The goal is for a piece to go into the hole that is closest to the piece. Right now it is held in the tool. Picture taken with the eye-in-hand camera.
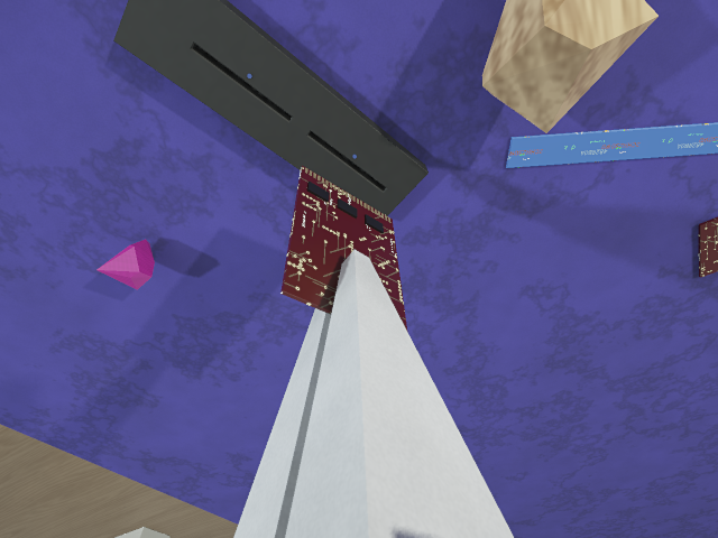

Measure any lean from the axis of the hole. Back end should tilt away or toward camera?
toward

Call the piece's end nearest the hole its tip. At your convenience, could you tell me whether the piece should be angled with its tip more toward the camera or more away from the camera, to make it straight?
Away

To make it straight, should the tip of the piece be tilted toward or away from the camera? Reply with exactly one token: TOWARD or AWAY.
AWAY

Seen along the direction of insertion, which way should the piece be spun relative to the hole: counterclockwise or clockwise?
It should be spun clockwise.

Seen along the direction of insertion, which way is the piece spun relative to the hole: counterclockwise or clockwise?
It's spun counterclockwise.

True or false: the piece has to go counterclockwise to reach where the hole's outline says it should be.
False.
